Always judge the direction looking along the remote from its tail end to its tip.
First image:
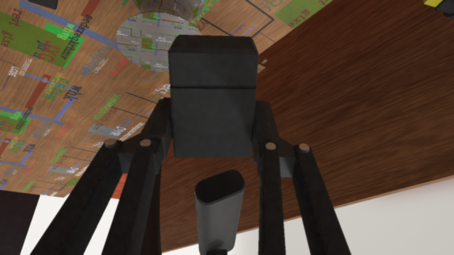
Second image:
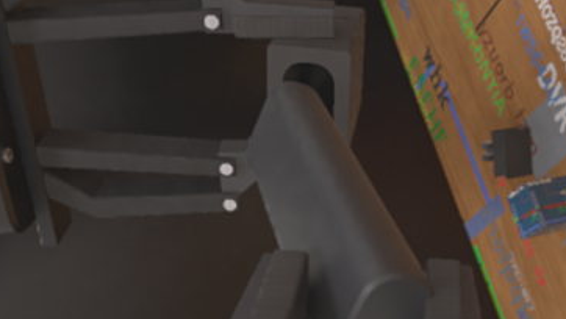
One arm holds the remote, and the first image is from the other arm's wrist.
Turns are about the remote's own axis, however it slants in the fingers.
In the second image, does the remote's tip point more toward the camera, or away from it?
away

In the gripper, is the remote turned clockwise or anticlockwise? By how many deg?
clockwise, 24°

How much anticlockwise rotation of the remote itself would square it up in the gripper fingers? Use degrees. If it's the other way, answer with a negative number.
24
